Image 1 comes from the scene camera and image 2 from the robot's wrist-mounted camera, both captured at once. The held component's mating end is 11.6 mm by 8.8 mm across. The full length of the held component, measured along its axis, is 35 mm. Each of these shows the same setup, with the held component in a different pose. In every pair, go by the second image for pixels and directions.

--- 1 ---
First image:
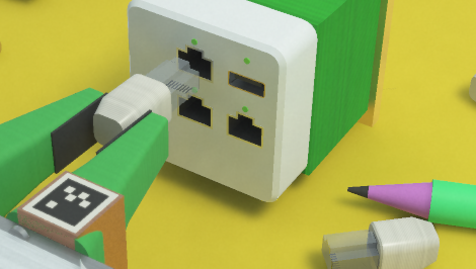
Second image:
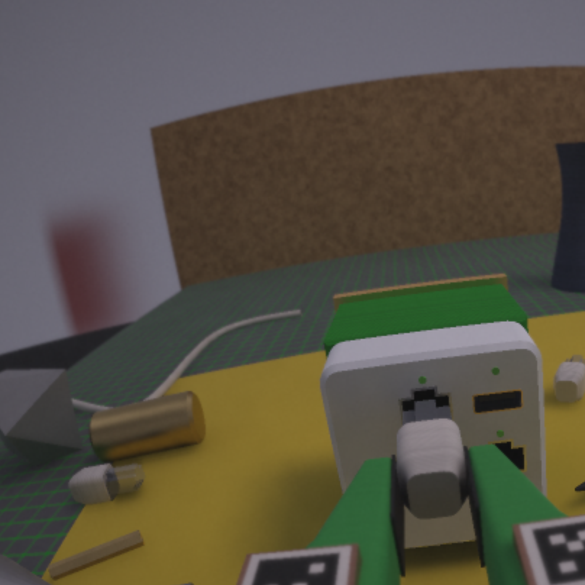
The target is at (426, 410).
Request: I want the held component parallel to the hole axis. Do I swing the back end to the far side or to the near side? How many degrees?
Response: 0.0°
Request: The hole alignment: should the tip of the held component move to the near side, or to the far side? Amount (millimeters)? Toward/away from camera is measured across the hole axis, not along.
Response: 0.0 mm
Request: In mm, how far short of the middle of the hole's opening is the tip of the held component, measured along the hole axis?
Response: 6.1 mm

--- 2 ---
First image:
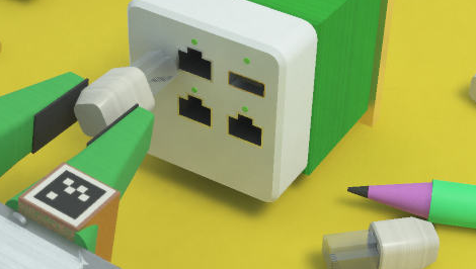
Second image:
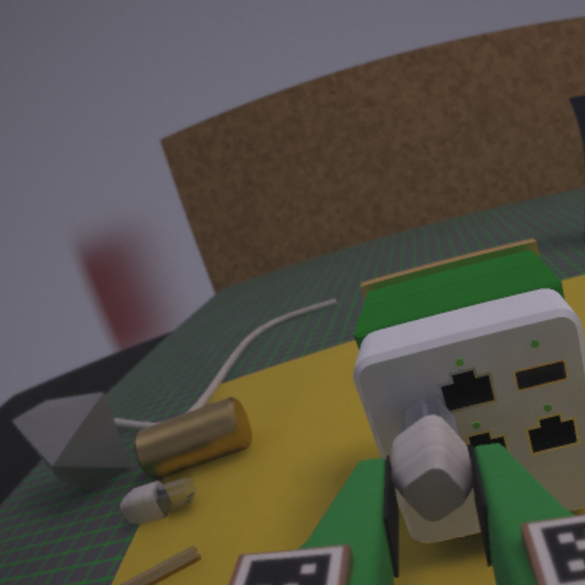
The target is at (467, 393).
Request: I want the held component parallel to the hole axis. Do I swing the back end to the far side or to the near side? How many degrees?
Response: 2.3° to the far side
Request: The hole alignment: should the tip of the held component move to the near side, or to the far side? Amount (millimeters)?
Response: 5.7 mm to the near side
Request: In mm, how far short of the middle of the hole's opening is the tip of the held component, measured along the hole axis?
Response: 1.5 mm

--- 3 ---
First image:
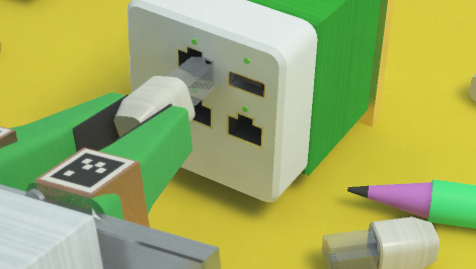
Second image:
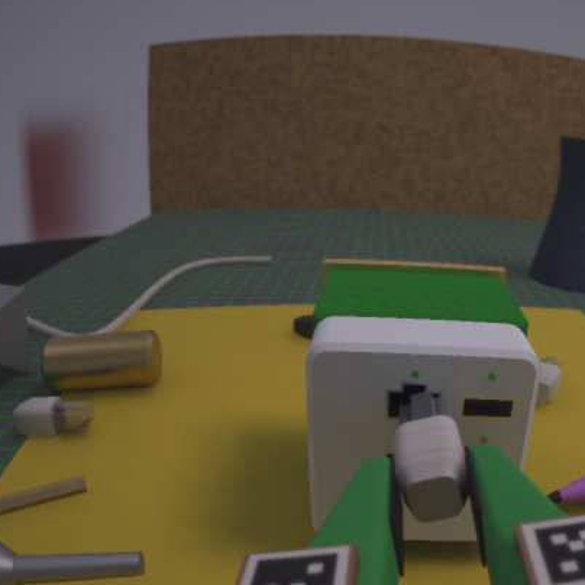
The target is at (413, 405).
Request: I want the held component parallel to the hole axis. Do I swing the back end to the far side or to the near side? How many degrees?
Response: 1.5° to the near side
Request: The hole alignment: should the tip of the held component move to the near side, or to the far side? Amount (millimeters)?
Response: 1.9 mm to the near side
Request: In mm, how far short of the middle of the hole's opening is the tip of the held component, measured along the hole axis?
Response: 0.3 mm

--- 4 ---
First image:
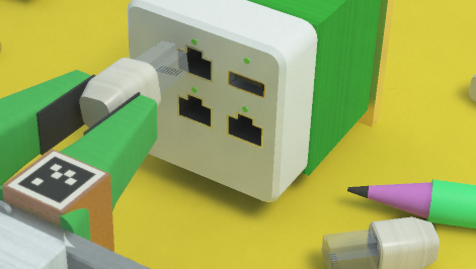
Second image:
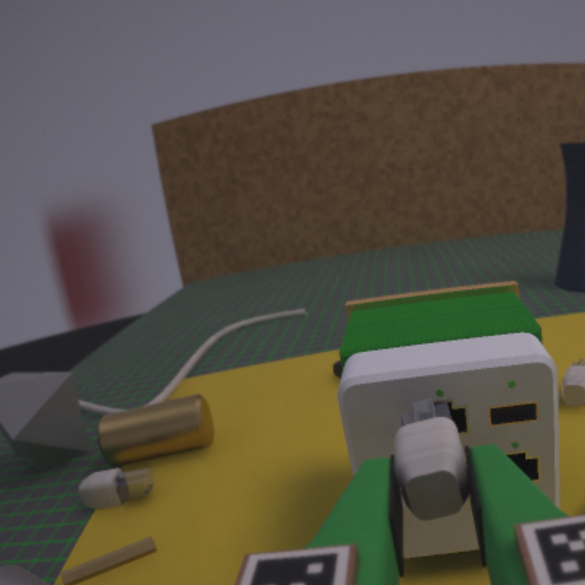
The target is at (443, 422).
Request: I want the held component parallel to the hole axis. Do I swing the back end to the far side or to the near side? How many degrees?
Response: 0.0°
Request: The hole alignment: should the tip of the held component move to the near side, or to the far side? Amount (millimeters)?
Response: 4.4 mm to the far side
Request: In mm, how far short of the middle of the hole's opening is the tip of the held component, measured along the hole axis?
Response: 6.1 mm
